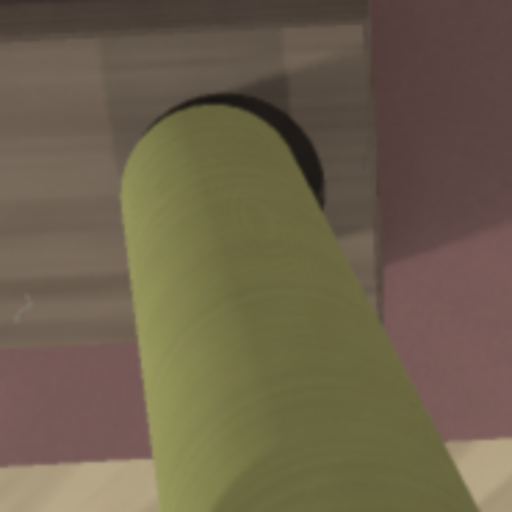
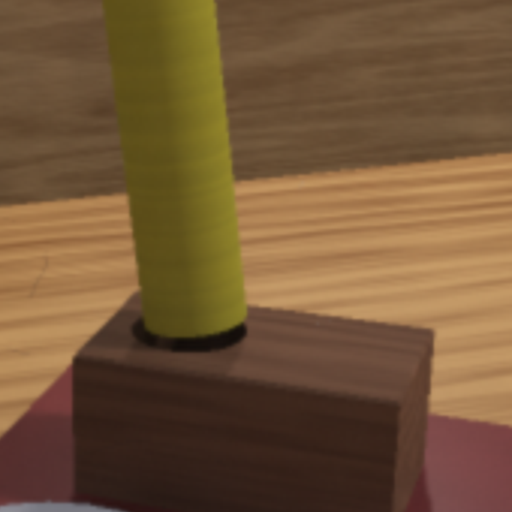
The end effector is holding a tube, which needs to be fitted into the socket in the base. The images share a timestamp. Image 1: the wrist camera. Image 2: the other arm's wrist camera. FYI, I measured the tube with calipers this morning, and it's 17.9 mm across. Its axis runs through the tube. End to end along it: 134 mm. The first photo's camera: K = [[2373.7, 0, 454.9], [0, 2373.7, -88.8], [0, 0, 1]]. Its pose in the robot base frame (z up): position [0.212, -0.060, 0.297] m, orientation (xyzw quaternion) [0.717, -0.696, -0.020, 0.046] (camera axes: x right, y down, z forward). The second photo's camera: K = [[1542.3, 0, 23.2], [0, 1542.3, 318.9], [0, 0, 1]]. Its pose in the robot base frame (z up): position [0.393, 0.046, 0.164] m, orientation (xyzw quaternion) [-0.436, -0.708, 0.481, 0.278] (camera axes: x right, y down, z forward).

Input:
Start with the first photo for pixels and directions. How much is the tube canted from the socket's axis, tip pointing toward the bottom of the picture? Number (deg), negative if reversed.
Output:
1

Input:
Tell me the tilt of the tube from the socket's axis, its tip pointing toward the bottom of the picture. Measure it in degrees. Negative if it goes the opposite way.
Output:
1
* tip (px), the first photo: (210, 193)
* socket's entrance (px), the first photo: (225, 191)
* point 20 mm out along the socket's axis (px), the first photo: (211, 237)
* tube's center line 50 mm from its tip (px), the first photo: (250, 317)
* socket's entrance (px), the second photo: (189, 329)
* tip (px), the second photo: (195, 318)
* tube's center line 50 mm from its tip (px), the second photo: (161, 32)
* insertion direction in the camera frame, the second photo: [0.03, 0.92, 0.38]
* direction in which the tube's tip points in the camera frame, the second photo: [0.15, 0.93, 0.33]
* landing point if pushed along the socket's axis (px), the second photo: (195, 331)
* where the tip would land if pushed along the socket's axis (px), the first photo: (212, 188)
